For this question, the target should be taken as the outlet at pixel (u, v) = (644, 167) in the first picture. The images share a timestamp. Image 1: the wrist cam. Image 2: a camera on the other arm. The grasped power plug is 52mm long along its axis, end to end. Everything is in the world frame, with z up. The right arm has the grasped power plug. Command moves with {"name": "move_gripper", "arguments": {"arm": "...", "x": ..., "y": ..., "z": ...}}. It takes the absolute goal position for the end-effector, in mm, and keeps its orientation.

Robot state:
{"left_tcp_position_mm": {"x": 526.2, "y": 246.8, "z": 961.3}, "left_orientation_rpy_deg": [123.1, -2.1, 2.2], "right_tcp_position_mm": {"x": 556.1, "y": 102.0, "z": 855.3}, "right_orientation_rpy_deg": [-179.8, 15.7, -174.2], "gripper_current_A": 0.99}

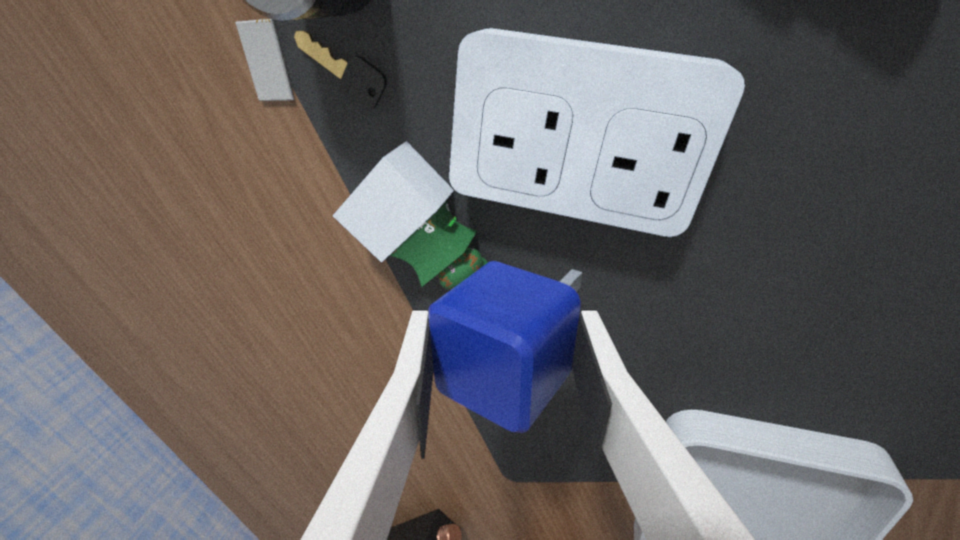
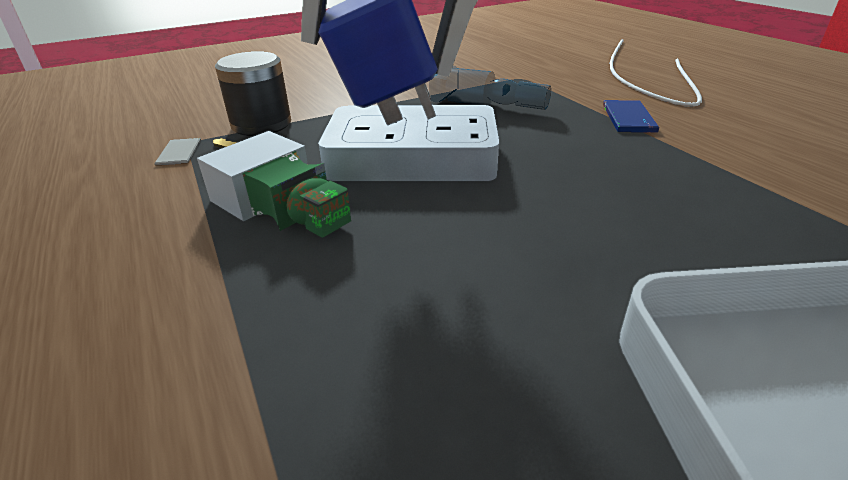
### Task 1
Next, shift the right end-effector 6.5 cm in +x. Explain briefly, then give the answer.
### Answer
Now at {"x": 556.1, "y": 102.0, "z": 855.3}
Move by {"x": 65.0, "y": 0.0, "z": 0.0}
x: 556.1 + 65.0 = 621.1
y: 102.0 + 0.0 = 102.0
z: 855.3 + 0.0 = 855.3
So: {"name": "move_gripper", "arguments": {"arm": "right", "x": 621.1, "y": 102.0, "z": 855.3}}
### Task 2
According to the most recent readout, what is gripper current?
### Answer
0.99 A
